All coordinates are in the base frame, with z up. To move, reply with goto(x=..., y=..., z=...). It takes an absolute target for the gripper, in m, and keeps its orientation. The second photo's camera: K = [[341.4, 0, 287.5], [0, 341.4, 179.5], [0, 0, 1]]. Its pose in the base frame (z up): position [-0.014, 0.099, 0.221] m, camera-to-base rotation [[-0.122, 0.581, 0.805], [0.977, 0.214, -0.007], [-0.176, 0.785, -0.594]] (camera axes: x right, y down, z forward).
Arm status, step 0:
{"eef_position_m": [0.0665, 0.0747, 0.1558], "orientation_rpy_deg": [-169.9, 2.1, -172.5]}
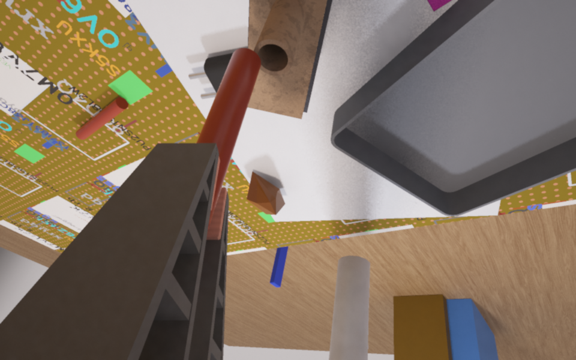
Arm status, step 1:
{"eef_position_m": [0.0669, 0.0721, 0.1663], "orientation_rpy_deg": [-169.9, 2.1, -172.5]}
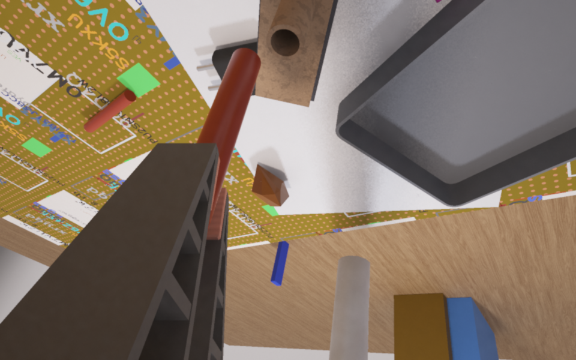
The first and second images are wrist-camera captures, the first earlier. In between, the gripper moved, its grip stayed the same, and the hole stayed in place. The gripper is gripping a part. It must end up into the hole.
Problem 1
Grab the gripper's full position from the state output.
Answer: [0.0669, 0.0721, 0.1663]
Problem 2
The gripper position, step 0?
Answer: [0.0665, 0.0747, 0.1558]
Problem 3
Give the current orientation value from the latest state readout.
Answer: [-169.9, 2.1, -172.5]
